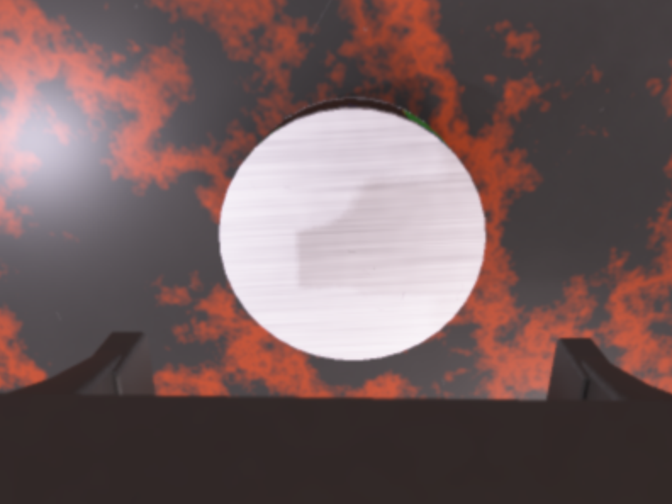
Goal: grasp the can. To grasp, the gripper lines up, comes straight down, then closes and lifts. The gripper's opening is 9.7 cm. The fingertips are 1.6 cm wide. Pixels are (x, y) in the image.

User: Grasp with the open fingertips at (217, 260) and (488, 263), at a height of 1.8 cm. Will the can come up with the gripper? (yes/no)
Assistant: yes
